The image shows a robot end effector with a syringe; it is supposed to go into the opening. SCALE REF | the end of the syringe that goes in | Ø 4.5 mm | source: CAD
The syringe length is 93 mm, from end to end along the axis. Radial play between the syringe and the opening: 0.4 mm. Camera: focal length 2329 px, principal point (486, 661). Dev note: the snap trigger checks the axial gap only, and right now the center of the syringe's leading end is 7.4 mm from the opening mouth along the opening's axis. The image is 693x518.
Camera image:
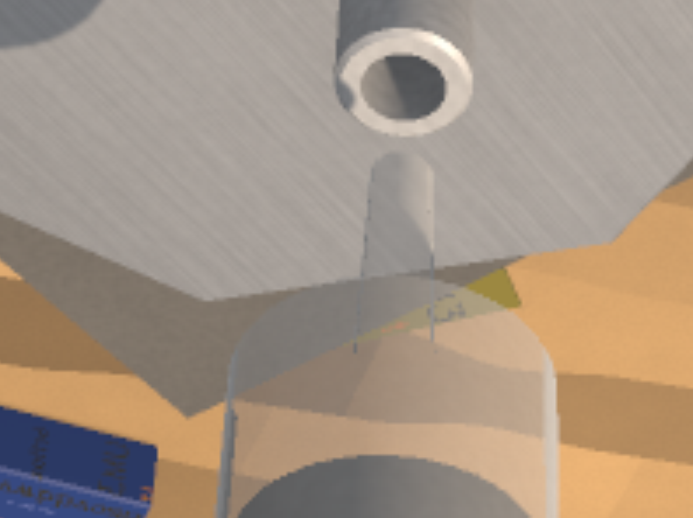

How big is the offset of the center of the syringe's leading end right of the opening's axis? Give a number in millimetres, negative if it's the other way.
0

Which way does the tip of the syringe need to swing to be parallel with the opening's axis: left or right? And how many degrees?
0°

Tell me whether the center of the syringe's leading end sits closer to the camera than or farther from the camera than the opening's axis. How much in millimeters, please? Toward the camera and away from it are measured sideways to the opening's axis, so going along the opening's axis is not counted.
0 mm

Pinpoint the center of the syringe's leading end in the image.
(401, 174)

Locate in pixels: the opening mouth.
(403, 87)

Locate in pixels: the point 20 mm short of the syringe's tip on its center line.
(391, 430)

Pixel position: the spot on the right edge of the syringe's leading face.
(431, 176)

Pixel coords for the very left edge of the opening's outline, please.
(360, 85)

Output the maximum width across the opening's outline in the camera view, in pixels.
86 px

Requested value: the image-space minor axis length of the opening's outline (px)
67 px

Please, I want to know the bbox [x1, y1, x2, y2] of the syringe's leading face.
[371, 151, 431, 196]

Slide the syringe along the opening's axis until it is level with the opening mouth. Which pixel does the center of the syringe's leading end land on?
(404, 89)

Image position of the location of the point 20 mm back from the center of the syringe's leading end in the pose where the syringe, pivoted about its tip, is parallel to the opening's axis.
(391, 430)

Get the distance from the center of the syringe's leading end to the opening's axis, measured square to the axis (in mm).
0 mm
